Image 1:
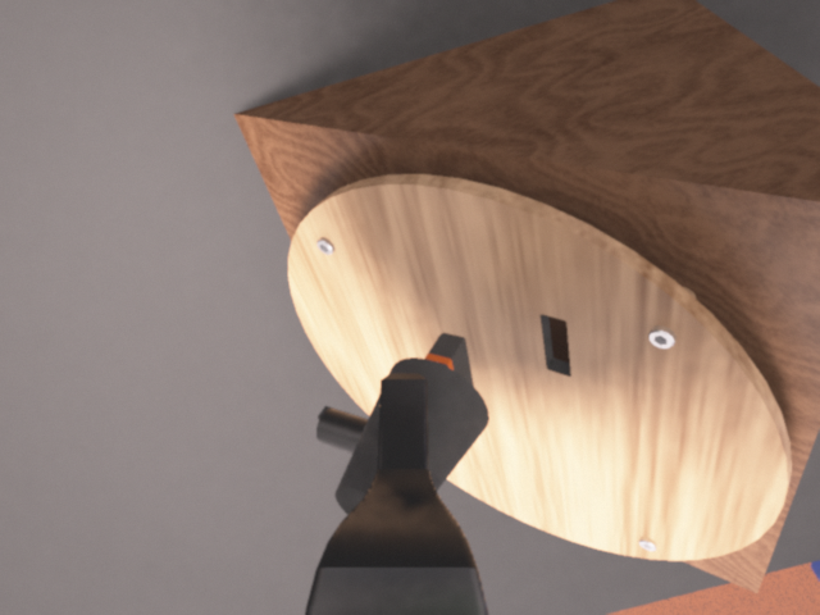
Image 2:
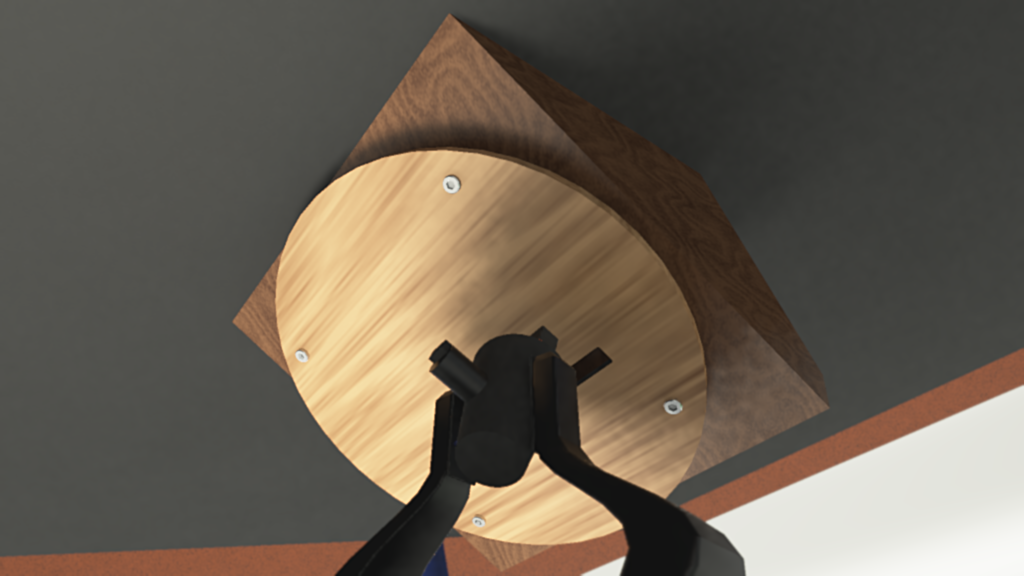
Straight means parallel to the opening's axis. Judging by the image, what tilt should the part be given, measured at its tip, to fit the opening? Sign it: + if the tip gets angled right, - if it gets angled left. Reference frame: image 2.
7°
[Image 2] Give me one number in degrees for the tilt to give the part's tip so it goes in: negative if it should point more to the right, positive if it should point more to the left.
-7°
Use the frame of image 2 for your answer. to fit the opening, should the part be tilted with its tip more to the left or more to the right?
right
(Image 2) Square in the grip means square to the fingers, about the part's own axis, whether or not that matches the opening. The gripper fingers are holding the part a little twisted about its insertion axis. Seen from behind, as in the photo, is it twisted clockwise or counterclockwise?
Counterclockwise
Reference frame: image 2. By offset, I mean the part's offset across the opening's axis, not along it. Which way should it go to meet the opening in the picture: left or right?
Right
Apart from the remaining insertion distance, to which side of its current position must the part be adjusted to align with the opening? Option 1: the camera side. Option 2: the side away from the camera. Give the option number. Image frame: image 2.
2
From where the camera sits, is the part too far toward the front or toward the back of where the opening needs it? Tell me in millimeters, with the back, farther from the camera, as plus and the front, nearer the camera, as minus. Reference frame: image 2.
-6.9 mm
